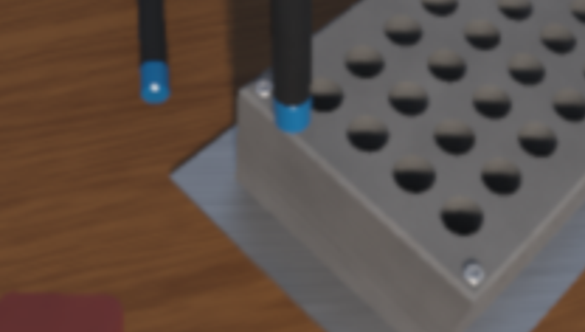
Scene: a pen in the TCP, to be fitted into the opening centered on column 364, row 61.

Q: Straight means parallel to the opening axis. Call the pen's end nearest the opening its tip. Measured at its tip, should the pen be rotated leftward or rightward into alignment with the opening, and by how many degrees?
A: Leftward, 5°

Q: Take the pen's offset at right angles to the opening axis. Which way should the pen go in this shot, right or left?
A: It should go right.

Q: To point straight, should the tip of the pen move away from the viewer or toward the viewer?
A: away

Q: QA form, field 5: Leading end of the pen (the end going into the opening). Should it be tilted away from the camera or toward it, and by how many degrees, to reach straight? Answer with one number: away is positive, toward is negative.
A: 3°

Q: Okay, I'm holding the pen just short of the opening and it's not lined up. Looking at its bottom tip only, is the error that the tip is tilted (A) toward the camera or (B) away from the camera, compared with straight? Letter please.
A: A

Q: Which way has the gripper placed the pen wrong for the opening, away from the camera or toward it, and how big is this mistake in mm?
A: Toward the camera, 27.9 mm.

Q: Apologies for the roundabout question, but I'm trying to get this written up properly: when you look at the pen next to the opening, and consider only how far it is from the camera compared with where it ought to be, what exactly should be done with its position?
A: Move it farther from the camera
